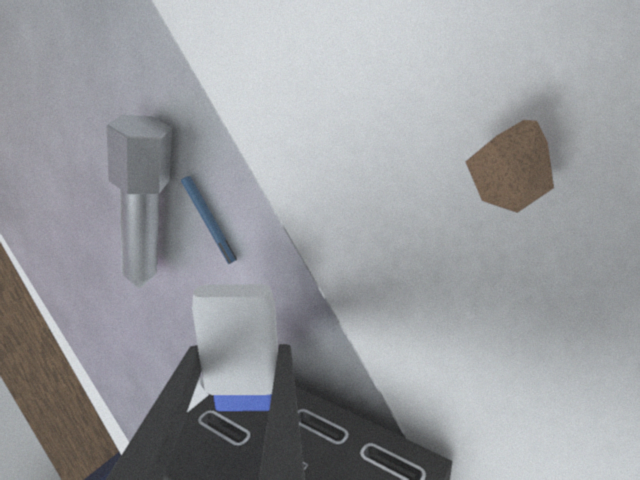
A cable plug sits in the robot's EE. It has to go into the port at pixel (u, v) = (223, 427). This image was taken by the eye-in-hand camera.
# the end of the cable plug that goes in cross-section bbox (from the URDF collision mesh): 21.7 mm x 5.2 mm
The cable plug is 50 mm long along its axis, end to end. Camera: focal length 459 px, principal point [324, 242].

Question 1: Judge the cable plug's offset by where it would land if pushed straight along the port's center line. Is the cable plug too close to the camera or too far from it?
Too close

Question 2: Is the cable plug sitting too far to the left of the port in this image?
No

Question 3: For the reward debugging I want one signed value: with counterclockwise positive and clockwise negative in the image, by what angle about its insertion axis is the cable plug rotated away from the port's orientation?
33°

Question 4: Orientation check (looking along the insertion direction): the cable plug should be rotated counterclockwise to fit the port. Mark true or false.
False

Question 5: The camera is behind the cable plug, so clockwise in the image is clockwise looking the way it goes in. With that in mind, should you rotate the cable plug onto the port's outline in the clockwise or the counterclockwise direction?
Rotate it in the clockwise direction.
